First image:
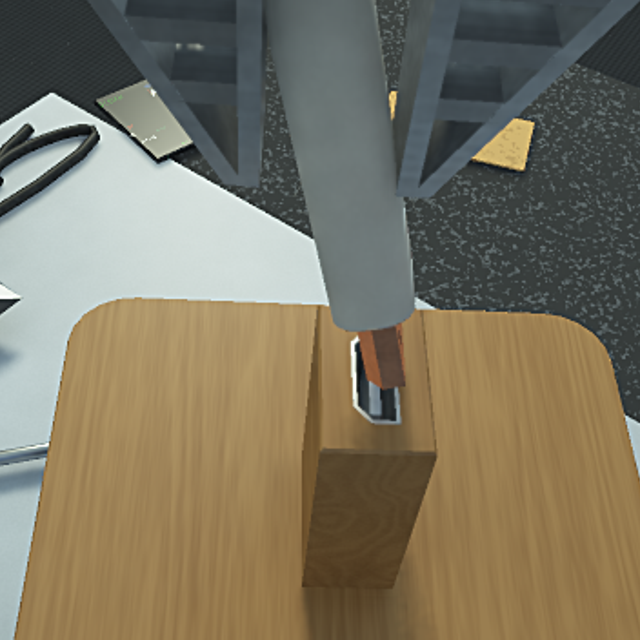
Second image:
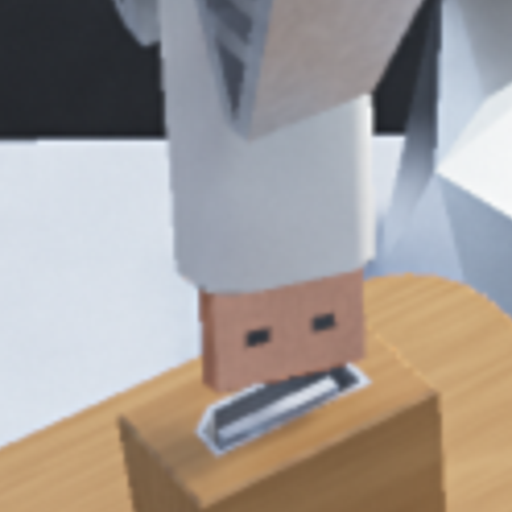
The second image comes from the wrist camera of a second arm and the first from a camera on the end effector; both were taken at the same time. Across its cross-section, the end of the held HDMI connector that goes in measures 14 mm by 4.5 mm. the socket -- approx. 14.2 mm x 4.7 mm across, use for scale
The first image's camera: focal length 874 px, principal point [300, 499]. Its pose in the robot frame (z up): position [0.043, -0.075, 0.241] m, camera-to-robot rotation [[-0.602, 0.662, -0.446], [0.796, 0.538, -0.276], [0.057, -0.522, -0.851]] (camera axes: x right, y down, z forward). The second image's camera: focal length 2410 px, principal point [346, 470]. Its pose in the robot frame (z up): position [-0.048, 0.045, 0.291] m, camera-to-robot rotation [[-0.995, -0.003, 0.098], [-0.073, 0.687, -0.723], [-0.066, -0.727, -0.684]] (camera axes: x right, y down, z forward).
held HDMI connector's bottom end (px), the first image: [385, 353]
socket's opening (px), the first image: [374, 374]
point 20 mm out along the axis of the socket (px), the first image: [399, 253]
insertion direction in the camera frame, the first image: [-0.06, 0.52, 0.85]
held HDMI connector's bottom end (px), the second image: [279, 370]
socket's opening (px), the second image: [277, 401]
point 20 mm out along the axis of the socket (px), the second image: [255, 212]
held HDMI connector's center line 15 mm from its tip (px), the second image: [272, 197]
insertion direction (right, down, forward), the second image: [0.07, 0.73, 0.68]
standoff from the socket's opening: 3.9 mm
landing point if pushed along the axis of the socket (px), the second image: [283, 405]
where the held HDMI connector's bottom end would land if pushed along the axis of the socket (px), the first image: [381, 374]

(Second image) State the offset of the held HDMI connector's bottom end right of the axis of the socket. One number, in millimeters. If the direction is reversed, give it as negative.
0.5

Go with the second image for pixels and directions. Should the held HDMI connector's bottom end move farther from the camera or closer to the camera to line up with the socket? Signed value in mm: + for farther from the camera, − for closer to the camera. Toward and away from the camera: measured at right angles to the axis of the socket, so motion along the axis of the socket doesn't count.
0.7

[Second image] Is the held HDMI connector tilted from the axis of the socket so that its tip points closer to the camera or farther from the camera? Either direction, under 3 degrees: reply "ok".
closer

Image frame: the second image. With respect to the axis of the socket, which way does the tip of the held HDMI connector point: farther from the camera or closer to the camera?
closer

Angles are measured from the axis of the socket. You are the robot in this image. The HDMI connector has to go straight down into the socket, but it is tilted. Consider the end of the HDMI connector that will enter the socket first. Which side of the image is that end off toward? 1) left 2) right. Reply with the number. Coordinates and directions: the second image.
1

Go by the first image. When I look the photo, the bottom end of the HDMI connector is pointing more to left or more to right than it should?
right

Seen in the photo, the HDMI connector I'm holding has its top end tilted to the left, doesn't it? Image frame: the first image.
Yes
